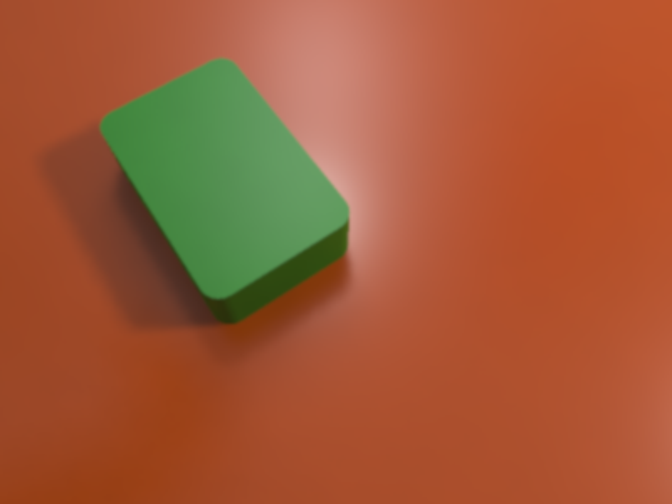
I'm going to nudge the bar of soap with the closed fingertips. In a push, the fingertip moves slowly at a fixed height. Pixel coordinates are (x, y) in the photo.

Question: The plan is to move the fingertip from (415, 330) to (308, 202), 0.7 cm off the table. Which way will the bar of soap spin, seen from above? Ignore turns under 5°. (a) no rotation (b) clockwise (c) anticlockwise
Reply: c
